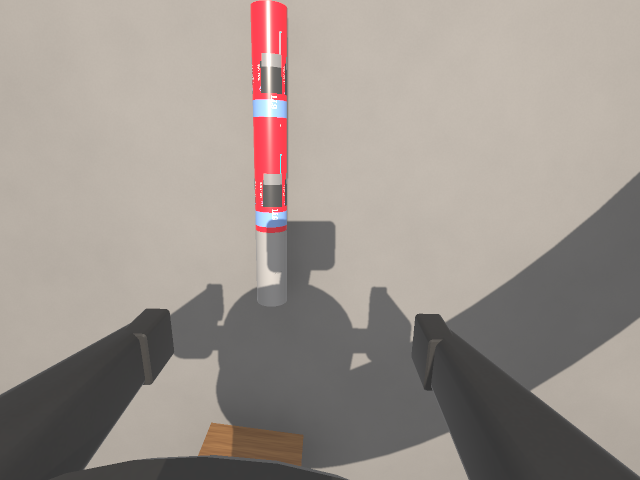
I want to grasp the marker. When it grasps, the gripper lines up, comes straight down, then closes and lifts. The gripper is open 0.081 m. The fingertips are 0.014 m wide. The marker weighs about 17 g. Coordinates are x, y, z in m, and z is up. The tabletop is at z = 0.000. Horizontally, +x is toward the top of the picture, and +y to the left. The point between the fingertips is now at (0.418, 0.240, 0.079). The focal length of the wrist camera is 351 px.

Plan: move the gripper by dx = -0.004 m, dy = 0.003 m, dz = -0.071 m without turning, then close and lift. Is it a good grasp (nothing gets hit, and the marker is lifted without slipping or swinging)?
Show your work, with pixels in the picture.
Open fingertips: (222, 268) and (374, 270)
Their height above the table: 0.007 m
Way in: clear.
The fingers overlap it by 0.009 m from their tips.
Width at the pads: 0.017 m
Once gripped, the pads press on it head-on.
Weight: about 17 g
Center of mass: (270, 170), 0.052 m horizontally from the middle of where it's gripped
The pads can hold that.
Answer: Yes

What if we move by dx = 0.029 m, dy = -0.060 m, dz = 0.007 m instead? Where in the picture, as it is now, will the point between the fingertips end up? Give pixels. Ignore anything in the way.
(492, 259)

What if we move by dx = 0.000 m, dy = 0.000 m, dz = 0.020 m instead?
(285, 371)
